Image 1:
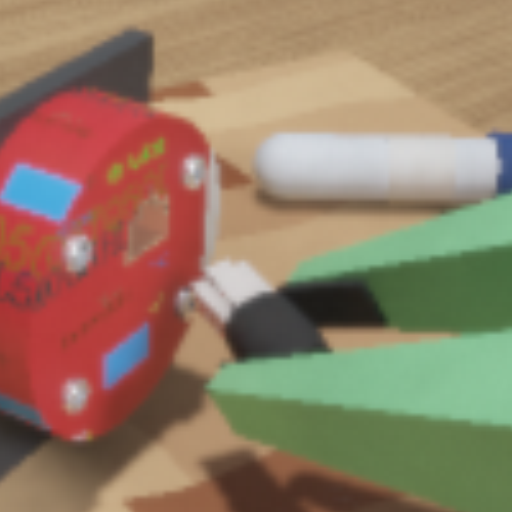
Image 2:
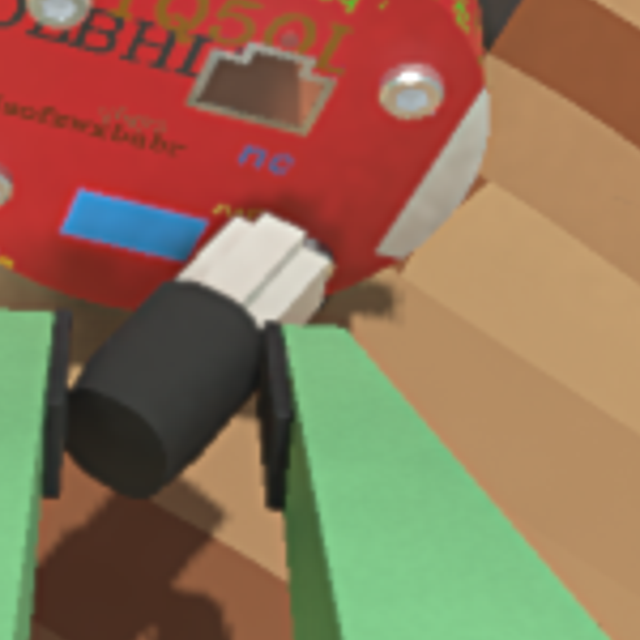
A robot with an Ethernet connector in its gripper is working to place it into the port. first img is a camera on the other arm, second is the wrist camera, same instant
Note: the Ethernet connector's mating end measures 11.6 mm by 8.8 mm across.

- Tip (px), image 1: (220, 285)
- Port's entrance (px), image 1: (147, 229)
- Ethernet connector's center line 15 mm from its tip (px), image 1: (256, 324)
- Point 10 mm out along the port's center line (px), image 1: (191, 245)
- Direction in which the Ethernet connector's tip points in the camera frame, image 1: [-0.45, -0.47, 0.76]
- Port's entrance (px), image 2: (260, 92)
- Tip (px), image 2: (279, 259)
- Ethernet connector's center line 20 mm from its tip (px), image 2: (185, 363)
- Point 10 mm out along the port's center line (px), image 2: (260, 160)
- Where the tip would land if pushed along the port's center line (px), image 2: (278, 169)
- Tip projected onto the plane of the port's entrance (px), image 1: (163, 264)
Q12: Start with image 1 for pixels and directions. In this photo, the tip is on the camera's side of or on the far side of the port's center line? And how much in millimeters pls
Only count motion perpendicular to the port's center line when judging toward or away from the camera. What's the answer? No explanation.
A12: 11.5 mm to the far side
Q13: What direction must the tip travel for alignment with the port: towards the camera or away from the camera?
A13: Towards
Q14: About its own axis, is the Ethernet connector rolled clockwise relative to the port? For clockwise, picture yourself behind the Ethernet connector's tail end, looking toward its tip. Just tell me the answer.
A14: No
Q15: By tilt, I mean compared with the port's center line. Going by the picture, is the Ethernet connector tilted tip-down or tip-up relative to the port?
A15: tip-up
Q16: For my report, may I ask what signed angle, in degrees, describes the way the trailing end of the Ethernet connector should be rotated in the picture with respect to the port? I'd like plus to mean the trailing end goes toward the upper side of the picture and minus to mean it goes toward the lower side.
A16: +17°
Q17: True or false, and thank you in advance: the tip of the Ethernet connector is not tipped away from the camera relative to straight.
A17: False
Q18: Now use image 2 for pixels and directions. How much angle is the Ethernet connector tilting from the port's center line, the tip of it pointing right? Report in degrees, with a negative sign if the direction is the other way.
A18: +29
